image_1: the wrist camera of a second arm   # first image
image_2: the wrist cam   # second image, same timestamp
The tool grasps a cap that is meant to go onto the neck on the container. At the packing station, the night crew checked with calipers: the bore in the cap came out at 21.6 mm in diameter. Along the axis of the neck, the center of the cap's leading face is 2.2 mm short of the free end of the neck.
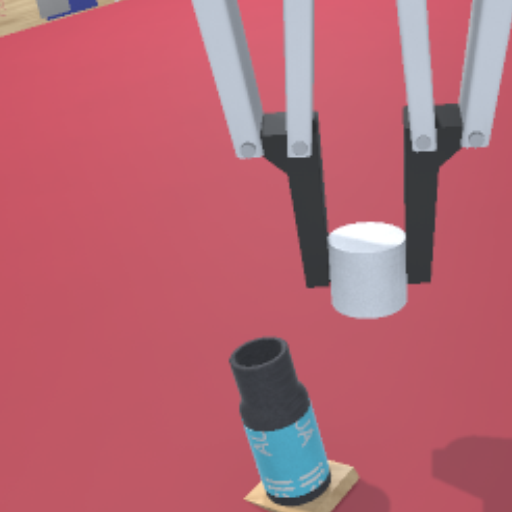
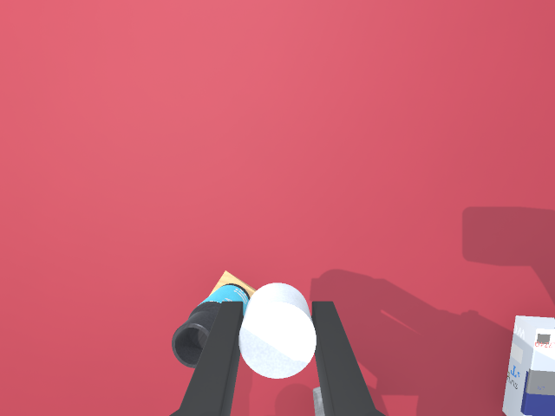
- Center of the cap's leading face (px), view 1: (369, 300)
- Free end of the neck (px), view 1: (258, 352)
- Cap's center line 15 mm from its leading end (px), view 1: (367, 261)
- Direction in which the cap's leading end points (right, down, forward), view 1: [0.06, 0.90, 0.43]
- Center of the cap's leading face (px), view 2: (277, 313)
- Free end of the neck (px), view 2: (192, 346)
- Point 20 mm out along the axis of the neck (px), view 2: (168, 371)
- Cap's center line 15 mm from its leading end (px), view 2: (277, 329)
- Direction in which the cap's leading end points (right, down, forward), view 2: [0.00, -0.02, 1.00]
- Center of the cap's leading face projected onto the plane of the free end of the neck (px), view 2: (278, 311)
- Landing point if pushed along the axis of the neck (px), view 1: (370, 306)
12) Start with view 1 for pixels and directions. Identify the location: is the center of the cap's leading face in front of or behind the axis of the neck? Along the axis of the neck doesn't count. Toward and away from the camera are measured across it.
Behind
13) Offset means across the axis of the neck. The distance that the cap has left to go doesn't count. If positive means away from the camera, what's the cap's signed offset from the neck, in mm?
+10.4 mm
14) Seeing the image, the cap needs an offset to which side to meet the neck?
The left
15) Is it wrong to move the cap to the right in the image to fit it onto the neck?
Yes
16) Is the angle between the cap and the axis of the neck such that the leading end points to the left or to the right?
Left
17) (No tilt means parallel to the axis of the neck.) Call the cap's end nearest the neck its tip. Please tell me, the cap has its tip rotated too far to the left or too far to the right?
Too far to the left.
